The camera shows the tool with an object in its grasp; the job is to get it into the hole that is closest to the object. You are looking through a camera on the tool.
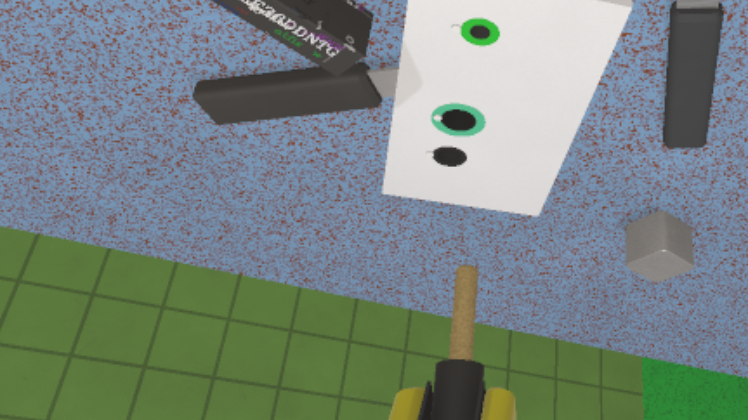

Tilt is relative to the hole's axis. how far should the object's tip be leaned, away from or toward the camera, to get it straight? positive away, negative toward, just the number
+6°
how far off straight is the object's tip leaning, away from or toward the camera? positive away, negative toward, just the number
-6°
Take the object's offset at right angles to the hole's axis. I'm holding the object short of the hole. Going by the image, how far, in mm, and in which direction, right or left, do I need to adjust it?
1.9 mm, left
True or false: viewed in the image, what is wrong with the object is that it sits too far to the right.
True
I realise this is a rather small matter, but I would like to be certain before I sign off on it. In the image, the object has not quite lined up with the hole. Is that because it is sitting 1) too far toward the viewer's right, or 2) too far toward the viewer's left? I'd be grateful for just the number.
1
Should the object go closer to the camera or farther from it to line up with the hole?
Closer
